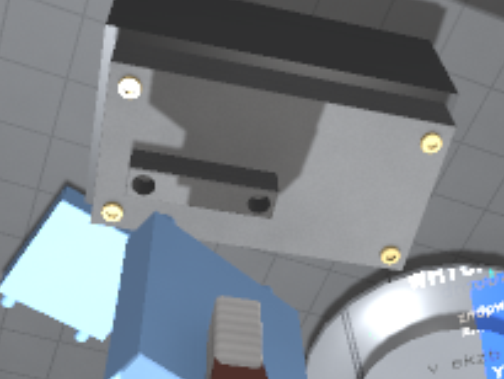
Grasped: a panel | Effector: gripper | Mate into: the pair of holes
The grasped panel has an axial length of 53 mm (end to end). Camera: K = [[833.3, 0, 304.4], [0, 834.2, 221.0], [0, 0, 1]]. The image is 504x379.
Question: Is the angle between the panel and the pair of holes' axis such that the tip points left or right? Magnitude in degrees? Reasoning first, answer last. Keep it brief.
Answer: Tip at (215, 258)
10 mm back along its center line: (215, 283)
If it were straight, that would be at (215, 284)
The difference has a component of 0.5 px right
At about 4.54 px/mm, that's 0.5 / 4.54 = 0.1 mm
Its back end leans asin(0.1 / 10) = 1° that way, so its tip points left
Answer: 1 deg left
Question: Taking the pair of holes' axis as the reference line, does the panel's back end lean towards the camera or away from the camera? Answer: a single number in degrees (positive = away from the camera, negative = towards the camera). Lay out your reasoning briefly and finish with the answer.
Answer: If it were straight, the panel would be seen about 36° from end-on
It's seen about 34° from end-on
Its back end leans 36 - 34 = 2° towards the camera, so its tip points away from the camera
Answer: -2
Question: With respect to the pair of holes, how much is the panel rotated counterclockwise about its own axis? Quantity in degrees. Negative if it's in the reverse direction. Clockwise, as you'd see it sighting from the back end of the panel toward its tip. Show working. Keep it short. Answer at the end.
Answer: Across its tip, its midline runs from (156, 216) to (270, 296)
Matched to the pair of holes, that would run from (140, 247) to (288, 268)
So it's rolled about 31° clockwise
Answer: -31
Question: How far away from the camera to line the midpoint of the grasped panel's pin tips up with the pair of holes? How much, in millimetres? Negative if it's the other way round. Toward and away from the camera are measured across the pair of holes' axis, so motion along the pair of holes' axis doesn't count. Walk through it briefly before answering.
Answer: Tip at (215, 258), pair of holes at (202, 194)
Gap along the axis ≈ 25.7 mm
Pushed straight in, it lands at (216, 198)
Its miss has a component of 3.6 px away from the camera
Scale that way ≈ 3.31 px/mm
Offset = 3.6 / 3.31 = 1.1 mm
Answer: -1.1
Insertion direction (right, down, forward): [-0.08, -0.56, 0.83]
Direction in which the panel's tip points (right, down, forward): [-0.09, -0.53, 0.84]
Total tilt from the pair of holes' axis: 2 deg
